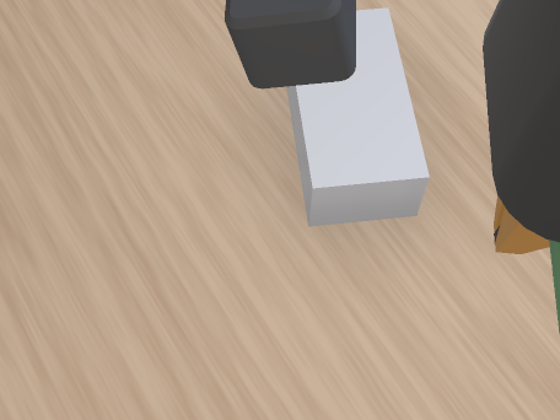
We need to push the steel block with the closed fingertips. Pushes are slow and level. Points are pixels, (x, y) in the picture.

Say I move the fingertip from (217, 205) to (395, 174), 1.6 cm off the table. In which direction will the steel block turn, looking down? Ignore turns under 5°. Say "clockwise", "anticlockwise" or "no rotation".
anticlockwise
